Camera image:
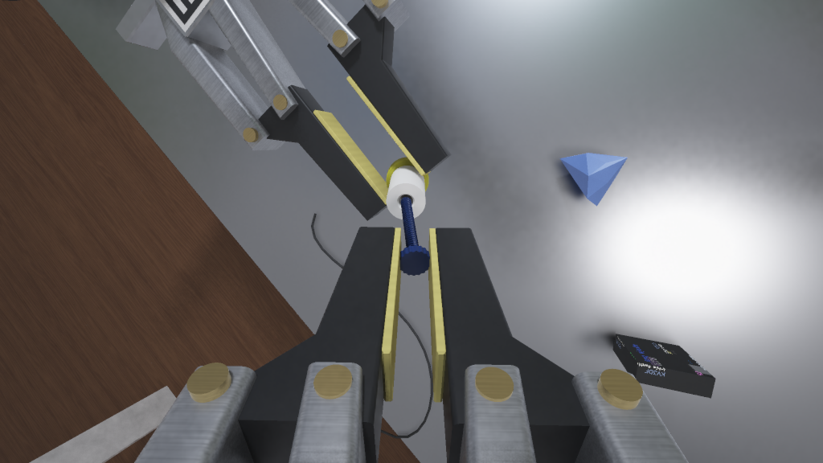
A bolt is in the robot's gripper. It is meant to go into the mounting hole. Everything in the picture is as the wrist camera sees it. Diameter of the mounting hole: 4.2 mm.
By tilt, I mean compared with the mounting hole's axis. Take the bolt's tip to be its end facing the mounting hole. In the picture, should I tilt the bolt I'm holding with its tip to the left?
No
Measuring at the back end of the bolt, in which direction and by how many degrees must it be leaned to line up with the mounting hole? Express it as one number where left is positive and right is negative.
+7°
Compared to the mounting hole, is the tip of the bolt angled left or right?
Left.
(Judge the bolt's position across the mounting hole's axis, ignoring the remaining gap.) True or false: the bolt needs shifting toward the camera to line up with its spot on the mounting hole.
False
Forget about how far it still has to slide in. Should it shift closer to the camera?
No
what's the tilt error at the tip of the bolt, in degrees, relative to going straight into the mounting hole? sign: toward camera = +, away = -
+10°
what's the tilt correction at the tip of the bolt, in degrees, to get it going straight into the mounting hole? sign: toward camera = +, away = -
-10°
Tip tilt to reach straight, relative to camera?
10° away from the camera.
